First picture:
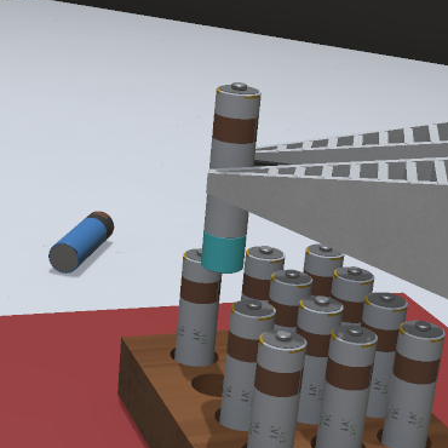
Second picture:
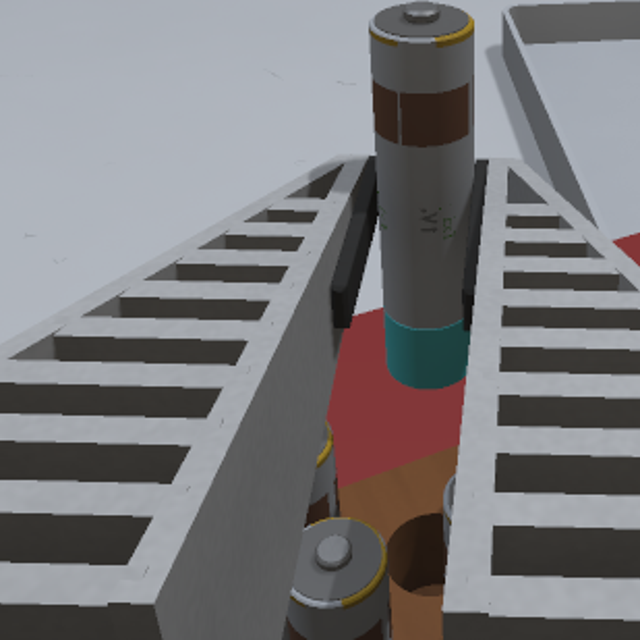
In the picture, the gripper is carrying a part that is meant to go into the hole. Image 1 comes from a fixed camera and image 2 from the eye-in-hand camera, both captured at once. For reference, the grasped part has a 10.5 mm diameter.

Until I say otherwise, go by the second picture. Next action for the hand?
Move the part 1.6 mm to the near side. Then push it straight in.
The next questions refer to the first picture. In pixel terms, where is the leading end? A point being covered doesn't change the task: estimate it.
[221, 266]
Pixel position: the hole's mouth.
[216, 384]
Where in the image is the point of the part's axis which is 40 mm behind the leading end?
[237, 106]
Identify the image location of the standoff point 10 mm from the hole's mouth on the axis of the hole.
[220, 349]
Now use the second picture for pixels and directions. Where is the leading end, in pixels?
[430, 362]
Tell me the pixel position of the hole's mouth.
[433, 553]
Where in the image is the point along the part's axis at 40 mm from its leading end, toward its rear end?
[422, 56]
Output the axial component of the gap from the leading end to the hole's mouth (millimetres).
32.0 mm
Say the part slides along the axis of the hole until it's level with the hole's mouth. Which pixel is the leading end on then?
[435, 542]
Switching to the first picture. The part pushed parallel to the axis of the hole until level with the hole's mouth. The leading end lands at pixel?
[210, 383]
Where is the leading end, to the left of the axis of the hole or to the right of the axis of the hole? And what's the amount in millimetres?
Left, 1.6 mm
